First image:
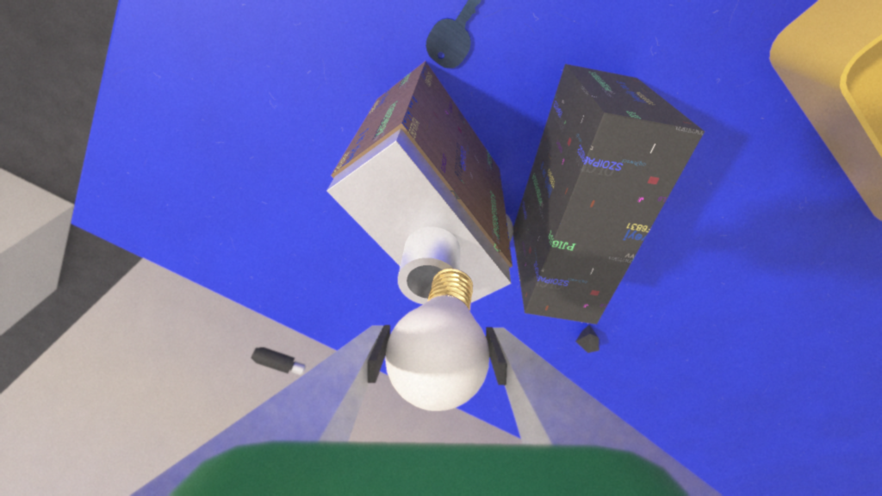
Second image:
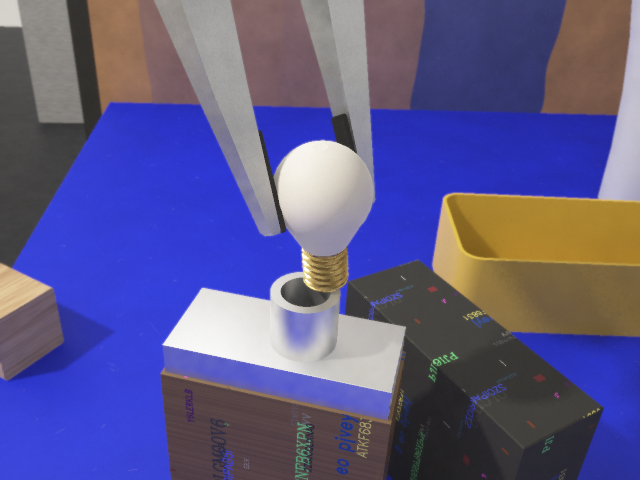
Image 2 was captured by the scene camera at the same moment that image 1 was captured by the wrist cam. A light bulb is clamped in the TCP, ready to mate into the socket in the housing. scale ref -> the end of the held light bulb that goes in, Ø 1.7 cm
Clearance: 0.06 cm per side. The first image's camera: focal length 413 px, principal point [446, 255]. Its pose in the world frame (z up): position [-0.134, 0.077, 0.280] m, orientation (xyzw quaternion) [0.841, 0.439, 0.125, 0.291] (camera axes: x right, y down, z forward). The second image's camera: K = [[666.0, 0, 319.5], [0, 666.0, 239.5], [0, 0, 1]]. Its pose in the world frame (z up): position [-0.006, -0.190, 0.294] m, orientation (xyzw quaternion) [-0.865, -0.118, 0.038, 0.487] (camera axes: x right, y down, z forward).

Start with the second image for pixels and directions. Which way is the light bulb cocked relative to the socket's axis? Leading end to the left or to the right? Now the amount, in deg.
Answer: right, 5°

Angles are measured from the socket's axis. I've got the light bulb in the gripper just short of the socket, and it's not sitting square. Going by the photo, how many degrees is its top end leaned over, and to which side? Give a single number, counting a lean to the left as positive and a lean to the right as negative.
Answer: 5°

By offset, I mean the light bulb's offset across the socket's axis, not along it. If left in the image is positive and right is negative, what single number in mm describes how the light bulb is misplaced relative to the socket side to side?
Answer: -7.2 mm

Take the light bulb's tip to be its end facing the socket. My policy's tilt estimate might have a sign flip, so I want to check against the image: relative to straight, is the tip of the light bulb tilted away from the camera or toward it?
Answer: The tip is tilted away from the camera.

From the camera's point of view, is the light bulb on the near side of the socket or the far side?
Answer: The far side.

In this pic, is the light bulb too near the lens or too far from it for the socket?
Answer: Too far
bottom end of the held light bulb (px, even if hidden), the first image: [453, 283]
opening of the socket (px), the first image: [428, 282]
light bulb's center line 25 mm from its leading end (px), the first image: [443, 328]
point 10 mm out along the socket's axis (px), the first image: [426, 299]
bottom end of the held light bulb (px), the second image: [325, 279]
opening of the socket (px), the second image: [305, 291]
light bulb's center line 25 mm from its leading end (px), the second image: [323, 223]
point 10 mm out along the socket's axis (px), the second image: [306, 268]
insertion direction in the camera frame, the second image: [-0.05, 0.85, 0.52]
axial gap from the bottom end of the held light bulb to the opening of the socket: 1.0 mm
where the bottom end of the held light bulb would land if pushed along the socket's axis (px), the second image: [325, 281]
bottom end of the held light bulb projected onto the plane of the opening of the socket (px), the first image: [453, 282]

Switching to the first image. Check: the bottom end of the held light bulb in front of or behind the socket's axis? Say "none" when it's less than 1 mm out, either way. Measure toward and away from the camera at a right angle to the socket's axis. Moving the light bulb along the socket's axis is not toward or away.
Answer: in front

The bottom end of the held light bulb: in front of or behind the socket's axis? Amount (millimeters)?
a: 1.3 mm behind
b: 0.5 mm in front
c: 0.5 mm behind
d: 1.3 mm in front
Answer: d
